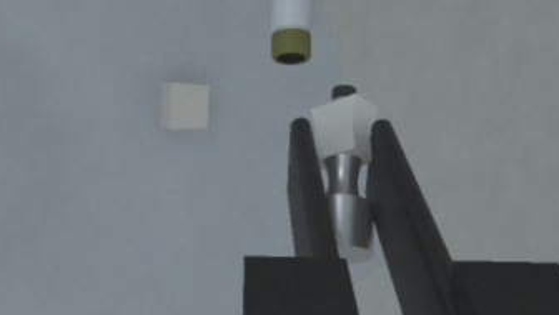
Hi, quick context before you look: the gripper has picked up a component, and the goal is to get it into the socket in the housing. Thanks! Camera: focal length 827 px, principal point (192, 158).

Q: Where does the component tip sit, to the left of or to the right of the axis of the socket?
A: Right

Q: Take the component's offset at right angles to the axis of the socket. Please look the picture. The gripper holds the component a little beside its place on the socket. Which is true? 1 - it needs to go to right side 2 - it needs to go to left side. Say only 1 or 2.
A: 2

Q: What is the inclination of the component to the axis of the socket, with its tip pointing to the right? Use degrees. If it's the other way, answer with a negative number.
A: 2.2

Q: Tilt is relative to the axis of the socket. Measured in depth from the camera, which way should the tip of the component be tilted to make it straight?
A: Toward the camera
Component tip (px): (344, 90)
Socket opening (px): (291, 58)
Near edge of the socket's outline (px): (290, 53)
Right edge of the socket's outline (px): (304, 58)
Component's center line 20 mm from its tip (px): (342, 169)
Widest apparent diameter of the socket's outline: 27 px
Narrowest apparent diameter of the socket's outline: 10 px
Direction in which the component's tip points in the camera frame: [0.09, -0.91, 0.41]
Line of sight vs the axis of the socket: 68.3°
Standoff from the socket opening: 0.0090 m
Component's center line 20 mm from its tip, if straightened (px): (346, 174)
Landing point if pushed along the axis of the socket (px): (343, 53)
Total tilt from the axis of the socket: 9.9°
